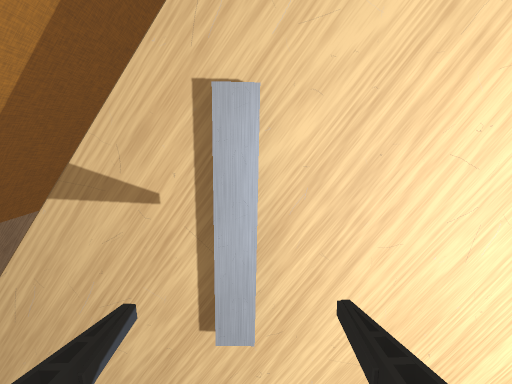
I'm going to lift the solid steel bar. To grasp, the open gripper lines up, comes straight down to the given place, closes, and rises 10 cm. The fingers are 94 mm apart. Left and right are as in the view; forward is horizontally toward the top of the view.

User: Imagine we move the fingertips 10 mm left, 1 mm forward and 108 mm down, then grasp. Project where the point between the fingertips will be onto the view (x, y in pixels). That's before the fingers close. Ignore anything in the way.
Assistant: (234, 228)

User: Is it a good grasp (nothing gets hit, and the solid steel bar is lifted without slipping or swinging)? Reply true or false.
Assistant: false
